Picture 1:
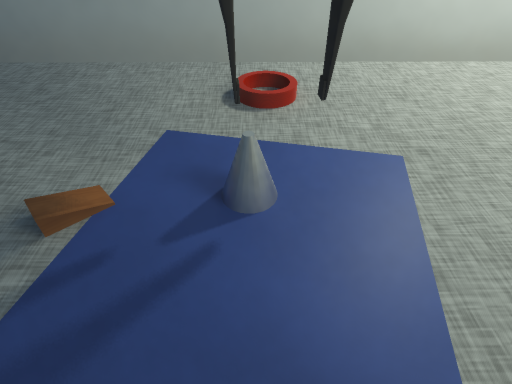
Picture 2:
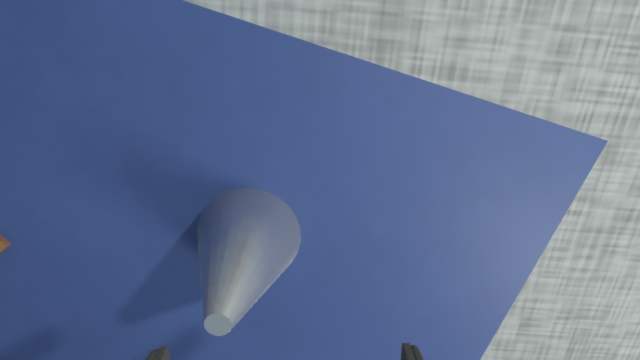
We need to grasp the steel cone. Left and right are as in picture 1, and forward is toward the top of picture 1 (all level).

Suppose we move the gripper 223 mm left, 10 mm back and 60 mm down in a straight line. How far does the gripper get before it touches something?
All the way
